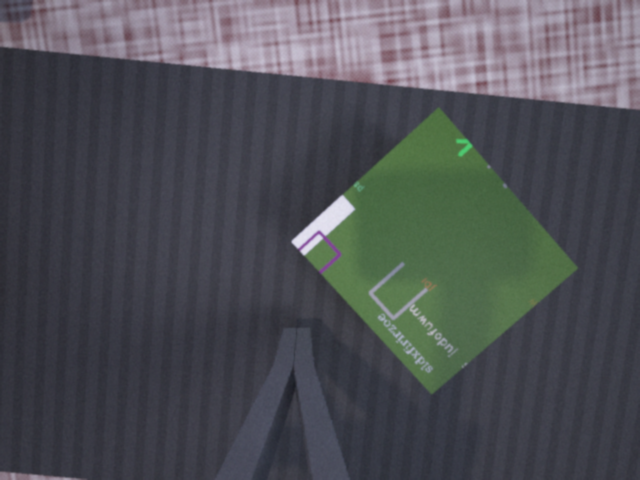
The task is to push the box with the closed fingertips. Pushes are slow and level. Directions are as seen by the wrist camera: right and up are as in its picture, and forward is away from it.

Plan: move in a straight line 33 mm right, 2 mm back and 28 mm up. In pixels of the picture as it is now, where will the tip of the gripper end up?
(373, 276)

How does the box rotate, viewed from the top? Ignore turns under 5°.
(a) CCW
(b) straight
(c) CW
b

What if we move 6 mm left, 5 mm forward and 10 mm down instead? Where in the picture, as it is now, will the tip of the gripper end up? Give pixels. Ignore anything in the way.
(285, 358)
